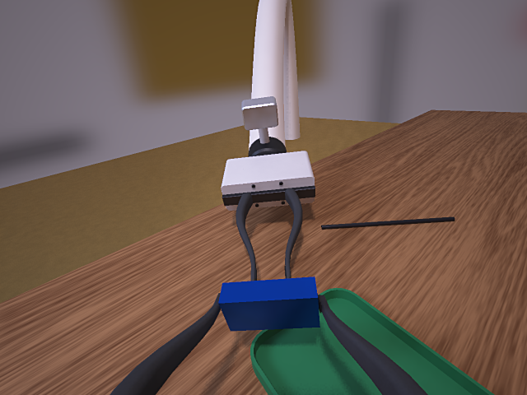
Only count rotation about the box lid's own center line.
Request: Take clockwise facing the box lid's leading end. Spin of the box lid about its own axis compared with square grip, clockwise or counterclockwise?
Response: clockwise

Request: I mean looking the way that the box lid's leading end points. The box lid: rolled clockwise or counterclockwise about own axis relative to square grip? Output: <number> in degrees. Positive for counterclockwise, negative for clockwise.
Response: 9

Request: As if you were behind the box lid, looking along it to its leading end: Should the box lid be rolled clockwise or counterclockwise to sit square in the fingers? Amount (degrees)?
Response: clockwise, 9 degrees
